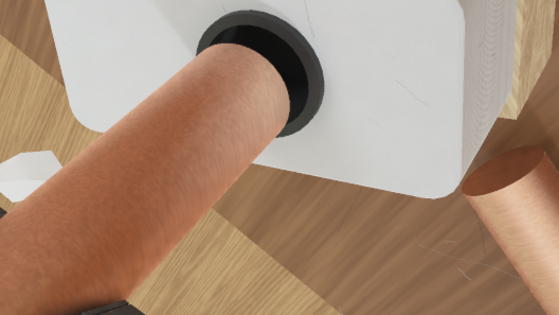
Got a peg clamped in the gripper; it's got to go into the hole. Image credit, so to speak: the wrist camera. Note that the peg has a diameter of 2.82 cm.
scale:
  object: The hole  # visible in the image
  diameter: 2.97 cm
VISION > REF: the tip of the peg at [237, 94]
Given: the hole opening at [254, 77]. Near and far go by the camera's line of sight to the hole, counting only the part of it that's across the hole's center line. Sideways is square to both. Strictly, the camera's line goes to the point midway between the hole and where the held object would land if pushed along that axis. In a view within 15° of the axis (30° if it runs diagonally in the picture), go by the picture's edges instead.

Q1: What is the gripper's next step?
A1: It's lined up and straight, so guide it straight in.
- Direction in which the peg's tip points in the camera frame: [0.59, -0.48, 0.65]
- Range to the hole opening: 20.8 cm
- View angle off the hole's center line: 39°
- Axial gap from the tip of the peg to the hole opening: 8.9 mm
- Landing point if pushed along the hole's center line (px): [254, 78]
